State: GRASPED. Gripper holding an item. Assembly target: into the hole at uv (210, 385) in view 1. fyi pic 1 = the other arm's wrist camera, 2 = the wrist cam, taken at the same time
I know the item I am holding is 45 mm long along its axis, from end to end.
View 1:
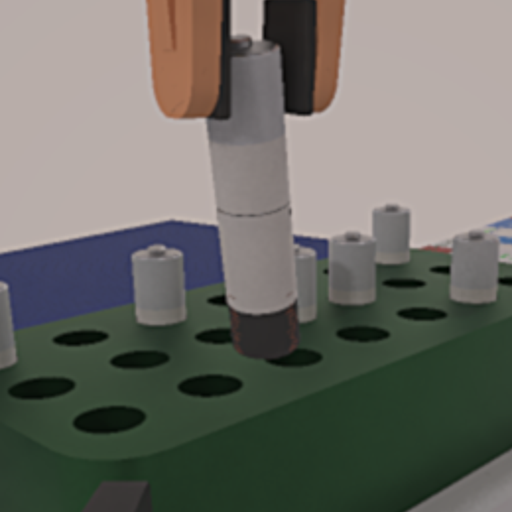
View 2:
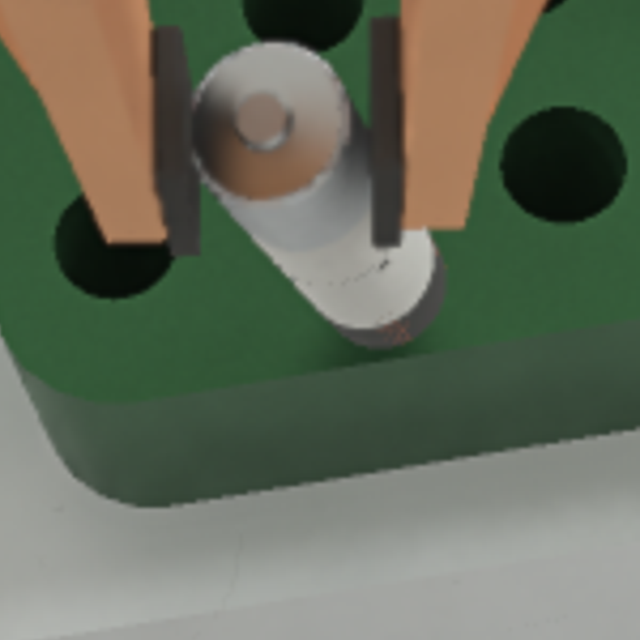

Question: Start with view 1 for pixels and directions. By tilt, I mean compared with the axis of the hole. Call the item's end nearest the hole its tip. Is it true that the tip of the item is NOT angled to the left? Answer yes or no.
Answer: yes
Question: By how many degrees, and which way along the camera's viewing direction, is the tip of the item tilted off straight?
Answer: 13° away from the camera
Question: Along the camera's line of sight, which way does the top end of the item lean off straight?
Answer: Toward the camera
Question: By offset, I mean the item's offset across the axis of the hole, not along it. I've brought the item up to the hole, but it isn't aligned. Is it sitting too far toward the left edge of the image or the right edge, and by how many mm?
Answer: The right edge, 9 mm
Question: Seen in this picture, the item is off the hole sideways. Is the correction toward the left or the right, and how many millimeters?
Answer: Toward the left, 9 mm
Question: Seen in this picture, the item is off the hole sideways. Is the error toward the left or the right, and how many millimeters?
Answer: Toward the right, 9 mm
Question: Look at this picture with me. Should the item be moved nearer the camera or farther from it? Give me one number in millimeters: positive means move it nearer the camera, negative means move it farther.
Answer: -8 mm
